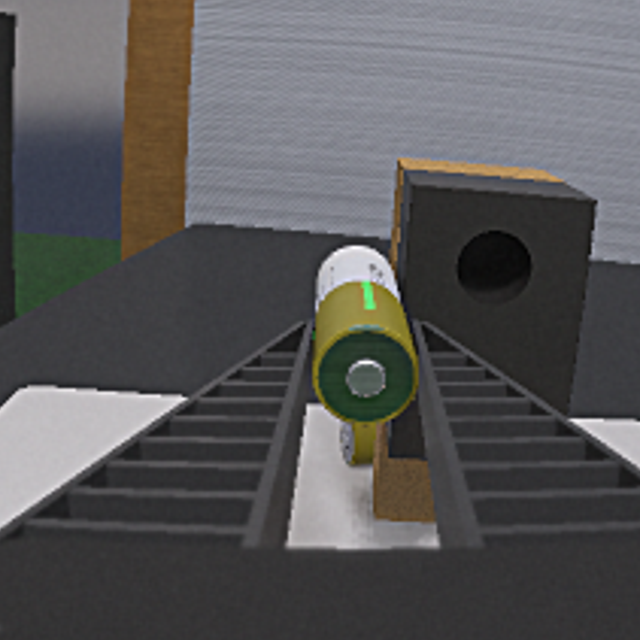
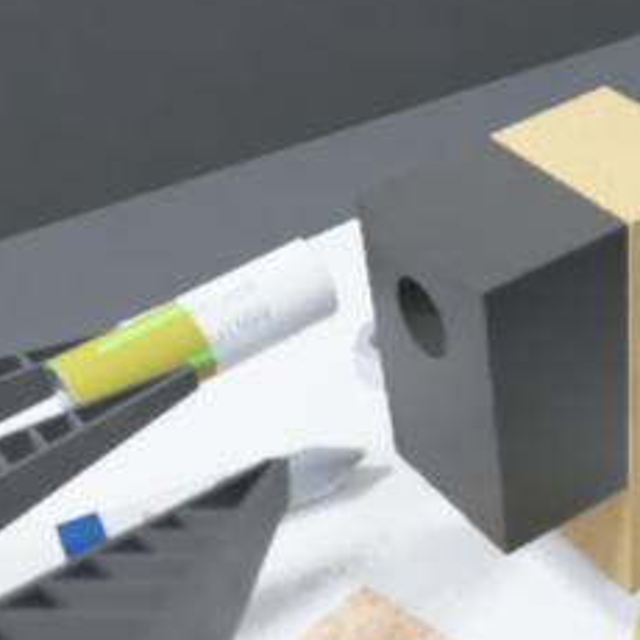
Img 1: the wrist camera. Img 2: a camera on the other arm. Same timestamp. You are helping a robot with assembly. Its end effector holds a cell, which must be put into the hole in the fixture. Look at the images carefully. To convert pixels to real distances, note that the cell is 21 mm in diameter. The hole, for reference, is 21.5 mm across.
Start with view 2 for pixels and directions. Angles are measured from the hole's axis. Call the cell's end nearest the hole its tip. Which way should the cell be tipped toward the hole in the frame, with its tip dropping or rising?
dropping
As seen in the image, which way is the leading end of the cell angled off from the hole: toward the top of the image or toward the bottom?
top
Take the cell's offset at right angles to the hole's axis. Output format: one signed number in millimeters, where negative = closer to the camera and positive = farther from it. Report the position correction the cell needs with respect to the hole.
-33.8
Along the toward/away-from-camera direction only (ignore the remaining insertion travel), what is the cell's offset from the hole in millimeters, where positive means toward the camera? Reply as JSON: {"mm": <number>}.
{"mm": -33.8}
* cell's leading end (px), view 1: [355, 283]
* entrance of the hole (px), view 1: [494, 268]
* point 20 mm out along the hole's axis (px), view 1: [506, 284]
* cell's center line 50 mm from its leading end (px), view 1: [362, 343]
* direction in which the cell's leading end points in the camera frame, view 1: [-0.04, -0.32, 0.95]
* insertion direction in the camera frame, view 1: [-0.01, -0.29, 0.96]
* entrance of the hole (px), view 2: [421, 318]
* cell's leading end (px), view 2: [316, 278]
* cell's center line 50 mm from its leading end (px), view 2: [143, 365]
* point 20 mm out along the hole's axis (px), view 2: [350, 352]
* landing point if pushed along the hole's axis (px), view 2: [339, 267]
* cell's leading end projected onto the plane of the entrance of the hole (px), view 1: [355, 277]
